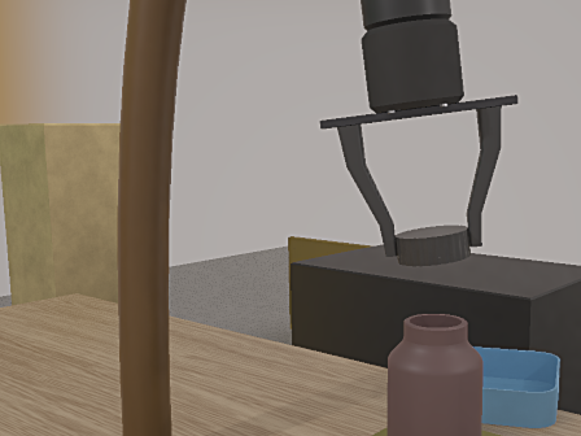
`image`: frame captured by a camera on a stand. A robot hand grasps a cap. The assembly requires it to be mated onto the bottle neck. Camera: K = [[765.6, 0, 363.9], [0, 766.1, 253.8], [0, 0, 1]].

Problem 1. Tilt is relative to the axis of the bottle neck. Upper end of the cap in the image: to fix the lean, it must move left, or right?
right
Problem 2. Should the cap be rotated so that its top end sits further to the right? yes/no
yes
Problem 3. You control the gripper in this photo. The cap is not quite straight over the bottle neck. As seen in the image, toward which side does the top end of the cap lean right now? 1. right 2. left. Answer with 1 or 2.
2
